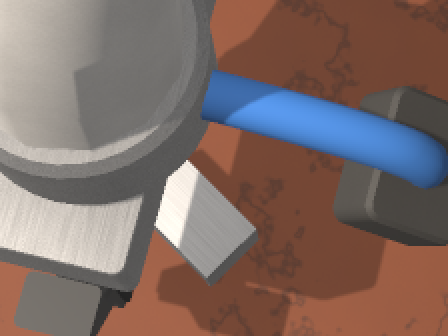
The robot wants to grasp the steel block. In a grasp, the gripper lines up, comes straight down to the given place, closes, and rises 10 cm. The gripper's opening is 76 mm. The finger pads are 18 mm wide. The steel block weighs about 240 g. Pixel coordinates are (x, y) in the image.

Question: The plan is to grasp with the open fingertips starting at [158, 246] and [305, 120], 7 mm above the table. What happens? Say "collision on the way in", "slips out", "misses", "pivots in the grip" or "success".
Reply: success
